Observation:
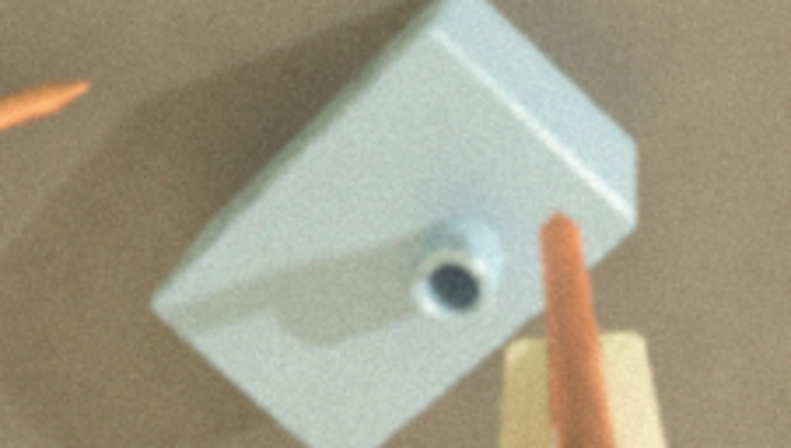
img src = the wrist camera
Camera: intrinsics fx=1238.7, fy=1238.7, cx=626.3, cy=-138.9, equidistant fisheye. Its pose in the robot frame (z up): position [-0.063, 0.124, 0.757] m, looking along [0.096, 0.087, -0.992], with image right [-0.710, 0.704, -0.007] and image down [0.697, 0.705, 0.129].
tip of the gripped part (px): (557, 213)
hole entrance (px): (451, 290)
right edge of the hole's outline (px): (477, 297)
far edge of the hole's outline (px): (446, 313)
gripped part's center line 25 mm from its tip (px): (565, 281)
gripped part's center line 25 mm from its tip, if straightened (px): (546, 290)
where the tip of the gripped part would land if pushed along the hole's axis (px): (557, 209)

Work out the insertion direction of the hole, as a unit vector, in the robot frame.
[0.00, 0.00, -1.00]

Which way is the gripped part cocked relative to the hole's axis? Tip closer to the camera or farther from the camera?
farther

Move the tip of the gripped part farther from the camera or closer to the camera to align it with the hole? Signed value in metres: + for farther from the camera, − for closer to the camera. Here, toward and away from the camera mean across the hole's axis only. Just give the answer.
+0.018

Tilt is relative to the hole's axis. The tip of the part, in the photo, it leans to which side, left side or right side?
left

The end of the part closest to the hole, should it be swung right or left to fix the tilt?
It should be swung right.
